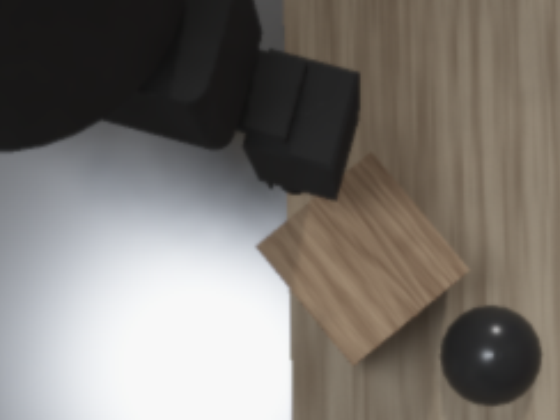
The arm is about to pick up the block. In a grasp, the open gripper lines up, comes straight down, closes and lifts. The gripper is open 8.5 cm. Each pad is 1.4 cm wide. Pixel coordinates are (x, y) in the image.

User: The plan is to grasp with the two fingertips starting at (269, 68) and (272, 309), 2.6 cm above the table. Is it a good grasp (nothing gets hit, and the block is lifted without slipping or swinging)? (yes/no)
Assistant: no
